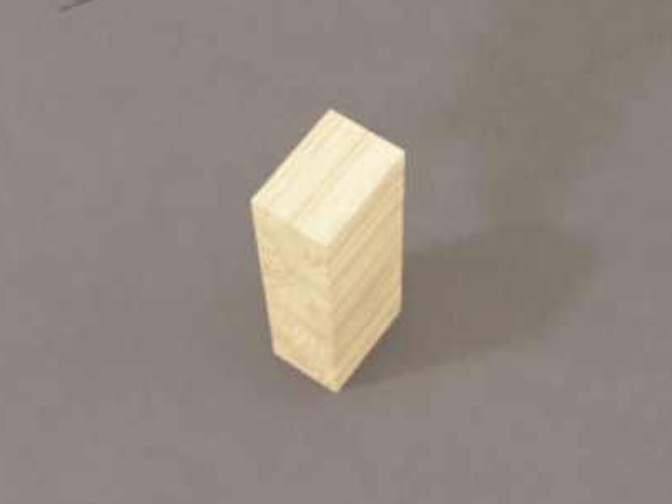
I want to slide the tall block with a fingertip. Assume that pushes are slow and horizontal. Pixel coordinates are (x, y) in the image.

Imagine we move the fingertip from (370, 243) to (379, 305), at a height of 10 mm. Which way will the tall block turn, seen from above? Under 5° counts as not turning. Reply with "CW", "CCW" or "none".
CW
